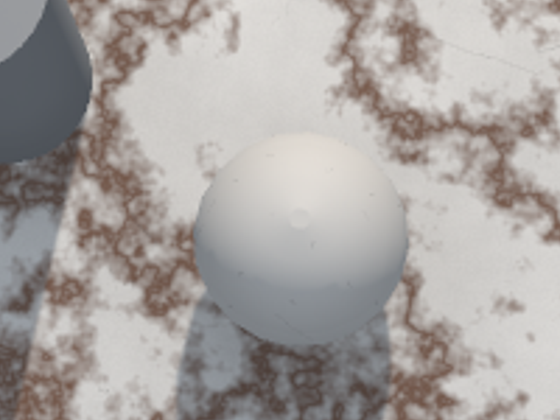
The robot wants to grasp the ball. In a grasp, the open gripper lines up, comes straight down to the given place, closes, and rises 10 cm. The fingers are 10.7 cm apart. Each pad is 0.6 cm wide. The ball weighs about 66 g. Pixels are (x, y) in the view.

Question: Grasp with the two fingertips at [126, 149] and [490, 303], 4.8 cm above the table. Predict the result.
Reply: It slips out of the fingers as they lift.
